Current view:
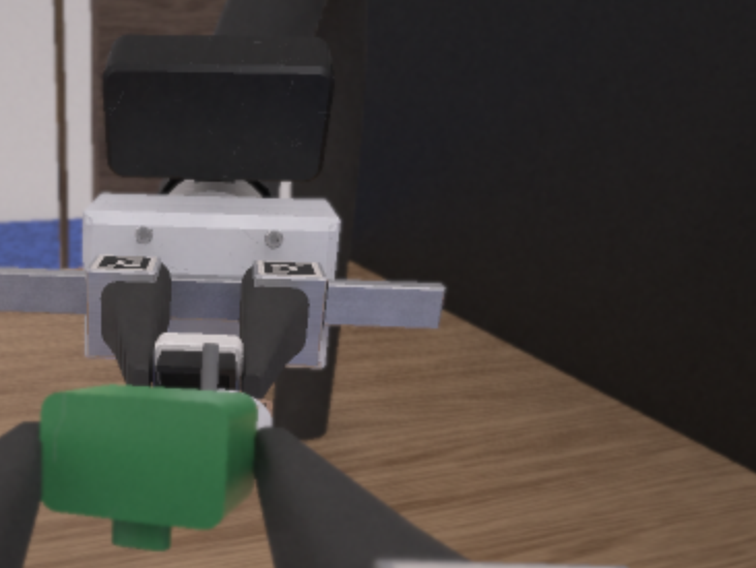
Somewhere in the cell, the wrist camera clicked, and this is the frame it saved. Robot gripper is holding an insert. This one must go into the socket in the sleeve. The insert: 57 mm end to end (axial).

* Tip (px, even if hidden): (241, 414)
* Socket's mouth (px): (194, 391)
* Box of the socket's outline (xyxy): [160, 372, 229, 410]
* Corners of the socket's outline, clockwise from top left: (161, 372), (229, 375), (227, 410), (160, 407)
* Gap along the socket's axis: 6 mm
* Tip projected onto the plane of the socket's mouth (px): (240, 404)
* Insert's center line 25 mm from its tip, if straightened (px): (243, 463)
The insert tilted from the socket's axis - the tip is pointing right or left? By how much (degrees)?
14 degrees right
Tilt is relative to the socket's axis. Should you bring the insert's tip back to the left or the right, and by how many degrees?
The left, 14°
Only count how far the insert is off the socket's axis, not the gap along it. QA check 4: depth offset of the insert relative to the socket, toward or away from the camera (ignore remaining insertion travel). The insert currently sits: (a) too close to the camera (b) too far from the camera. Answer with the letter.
b
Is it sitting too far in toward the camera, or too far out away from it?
Too far out away from it
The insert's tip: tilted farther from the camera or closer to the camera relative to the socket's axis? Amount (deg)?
11 degrees farther
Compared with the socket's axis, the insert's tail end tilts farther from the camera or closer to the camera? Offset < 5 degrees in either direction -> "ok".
Closer
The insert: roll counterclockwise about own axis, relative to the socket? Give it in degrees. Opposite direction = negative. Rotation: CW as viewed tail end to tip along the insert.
2
